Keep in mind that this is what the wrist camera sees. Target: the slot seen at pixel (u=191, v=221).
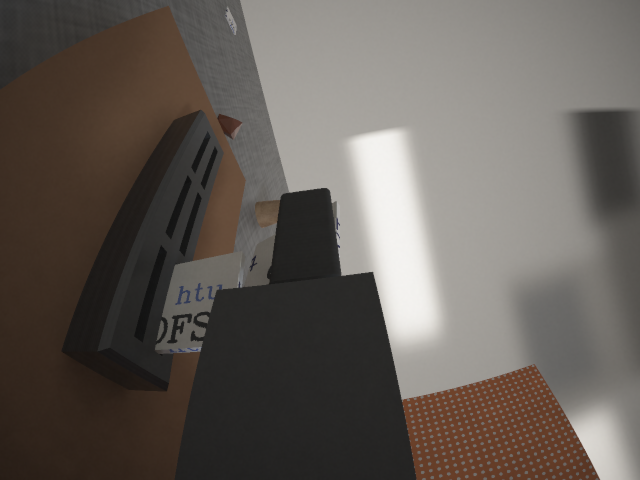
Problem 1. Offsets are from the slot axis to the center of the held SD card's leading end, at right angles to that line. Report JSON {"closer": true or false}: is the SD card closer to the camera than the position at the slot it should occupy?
{"closer": false}

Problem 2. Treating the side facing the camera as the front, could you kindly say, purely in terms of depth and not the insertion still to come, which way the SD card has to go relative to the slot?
Toward the front

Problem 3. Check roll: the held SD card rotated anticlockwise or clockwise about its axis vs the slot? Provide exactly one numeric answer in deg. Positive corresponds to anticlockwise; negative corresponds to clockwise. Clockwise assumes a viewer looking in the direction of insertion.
-11

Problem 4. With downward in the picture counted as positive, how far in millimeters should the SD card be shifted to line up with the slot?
-18.4 mm

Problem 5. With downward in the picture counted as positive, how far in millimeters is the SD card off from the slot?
+18.4 mm

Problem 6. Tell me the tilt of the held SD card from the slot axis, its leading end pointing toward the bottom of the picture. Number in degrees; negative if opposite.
15

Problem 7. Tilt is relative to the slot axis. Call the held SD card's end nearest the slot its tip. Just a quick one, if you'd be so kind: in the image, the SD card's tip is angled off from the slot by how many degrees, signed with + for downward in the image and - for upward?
+15°

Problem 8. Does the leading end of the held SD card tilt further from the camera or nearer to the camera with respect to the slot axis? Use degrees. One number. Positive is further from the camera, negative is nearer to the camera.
15

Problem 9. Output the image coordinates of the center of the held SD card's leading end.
(251, 270)

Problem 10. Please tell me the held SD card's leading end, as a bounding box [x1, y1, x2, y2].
[240, 244, 260, 301]

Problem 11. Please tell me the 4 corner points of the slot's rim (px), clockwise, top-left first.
(197, 191), (201, 198), (184, 256), (179, 250)

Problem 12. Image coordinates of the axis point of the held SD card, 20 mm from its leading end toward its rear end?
(302, 244)

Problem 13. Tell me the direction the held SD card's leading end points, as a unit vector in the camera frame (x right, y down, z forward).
[-0.83, 0.41, 0.38]

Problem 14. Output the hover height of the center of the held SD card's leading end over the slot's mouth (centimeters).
1.19

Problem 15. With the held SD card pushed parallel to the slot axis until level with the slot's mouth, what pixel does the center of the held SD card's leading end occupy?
(217, 276)
